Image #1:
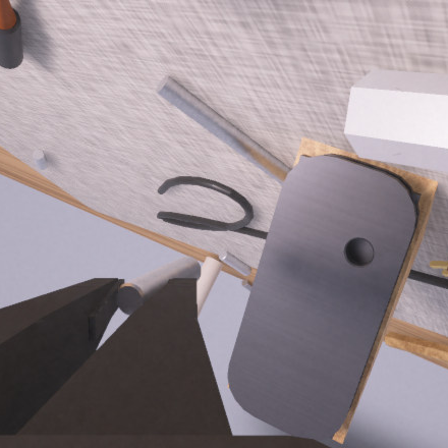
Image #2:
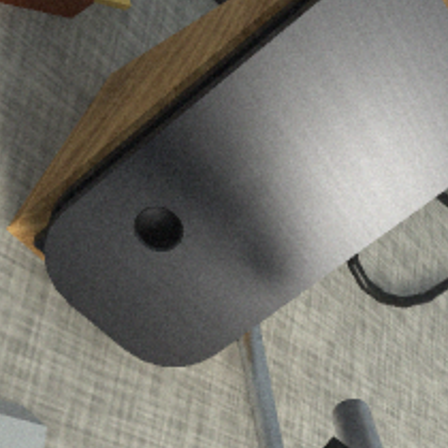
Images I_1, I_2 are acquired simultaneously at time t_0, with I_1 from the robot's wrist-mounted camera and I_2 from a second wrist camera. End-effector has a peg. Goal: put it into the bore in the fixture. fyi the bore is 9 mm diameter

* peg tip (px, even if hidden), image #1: (189, 269)
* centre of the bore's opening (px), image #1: (358, 252)
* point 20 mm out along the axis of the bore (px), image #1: (344, 267)
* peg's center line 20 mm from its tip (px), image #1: (154, 287)
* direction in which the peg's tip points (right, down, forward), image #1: [0.35, -0.13, 0.93]
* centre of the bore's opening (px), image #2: (158, 229)
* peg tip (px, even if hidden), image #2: (350, 412)
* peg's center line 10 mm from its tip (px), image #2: (359, 443)
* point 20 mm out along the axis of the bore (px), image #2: (161, 276)
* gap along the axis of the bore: 36.1 mm
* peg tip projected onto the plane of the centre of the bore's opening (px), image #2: (319, 322)
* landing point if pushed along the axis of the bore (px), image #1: (237, 245)

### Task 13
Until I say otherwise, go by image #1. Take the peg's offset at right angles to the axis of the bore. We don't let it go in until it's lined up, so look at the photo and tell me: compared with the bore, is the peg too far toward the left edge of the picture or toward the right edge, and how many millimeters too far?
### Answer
Toward the left edge, 42.9 mm

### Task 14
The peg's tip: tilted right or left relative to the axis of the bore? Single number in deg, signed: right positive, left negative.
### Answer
-1
